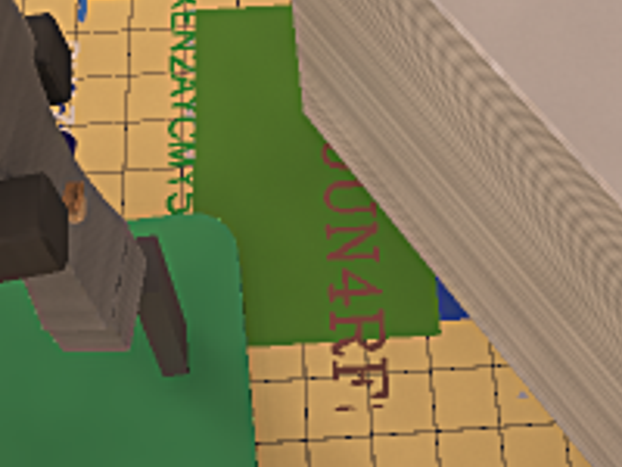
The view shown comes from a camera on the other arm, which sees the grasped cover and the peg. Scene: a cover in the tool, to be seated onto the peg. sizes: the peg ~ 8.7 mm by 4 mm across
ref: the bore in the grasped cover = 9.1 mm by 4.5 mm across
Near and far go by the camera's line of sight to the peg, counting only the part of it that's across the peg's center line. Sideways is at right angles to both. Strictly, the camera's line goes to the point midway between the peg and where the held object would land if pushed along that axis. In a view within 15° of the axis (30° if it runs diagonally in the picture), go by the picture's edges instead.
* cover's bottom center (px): [105, 305]
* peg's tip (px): [143, 264]
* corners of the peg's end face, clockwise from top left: [127, 238], [156, 234], [159, 291], [129, 295]
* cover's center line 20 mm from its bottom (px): [55, 225]
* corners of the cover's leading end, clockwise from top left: [82, 260], [148, 258], [130, 352], [61, 353]
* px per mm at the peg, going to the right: 7.5
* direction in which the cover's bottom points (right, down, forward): [0.13, 0.59, 0.80]
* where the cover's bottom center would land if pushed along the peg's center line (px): [109, 312]
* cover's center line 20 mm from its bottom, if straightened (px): [75, 237]

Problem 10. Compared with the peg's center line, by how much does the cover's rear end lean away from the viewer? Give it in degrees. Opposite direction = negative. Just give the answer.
8

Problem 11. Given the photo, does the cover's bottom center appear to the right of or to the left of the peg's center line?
left

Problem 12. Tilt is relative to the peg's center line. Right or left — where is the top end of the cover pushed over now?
It is pushed over to the left.

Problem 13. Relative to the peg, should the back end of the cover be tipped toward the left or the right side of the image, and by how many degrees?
Toward the right side, 5 degrees

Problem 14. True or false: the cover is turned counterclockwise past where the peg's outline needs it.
False

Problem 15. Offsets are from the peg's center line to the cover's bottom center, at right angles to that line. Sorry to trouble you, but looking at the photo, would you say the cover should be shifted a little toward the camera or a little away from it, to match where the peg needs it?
away

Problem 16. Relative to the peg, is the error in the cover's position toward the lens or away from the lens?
Toward the lens
